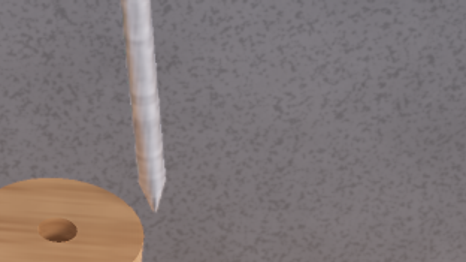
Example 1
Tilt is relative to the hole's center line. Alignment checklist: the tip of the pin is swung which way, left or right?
right

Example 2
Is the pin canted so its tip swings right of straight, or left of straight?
Right

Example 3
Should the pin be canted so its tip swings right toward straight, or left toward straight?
Left

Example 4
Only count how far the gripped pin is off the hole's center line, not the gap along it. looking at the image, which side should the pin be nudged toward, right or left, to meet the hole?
left

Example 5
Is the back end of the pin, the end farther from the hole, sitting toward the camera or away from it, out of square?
Toward the camera

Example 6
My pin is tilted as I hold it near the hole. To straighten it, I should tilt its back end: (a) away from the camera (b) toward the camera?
a

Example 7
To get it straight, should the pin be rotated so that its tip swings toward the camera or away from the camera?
Toward the camera

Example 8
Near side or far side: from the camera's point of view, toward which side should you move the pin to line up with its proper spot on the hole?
Near side

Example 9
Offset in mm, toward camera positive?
-2.0 mm

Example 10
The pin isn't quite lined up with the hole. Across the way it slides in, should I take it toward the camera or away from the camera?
toward
